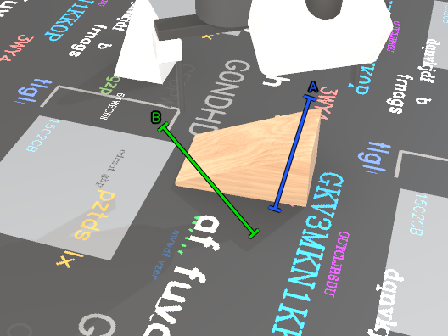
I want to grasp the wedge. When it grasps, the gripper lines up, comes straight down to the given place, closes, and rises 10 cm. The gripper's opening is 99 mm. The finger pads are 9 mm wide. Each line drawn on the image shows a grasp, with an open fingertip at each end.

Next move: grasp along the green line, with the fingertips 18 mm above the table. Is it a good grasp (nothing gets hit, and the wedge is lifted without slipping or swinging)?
No
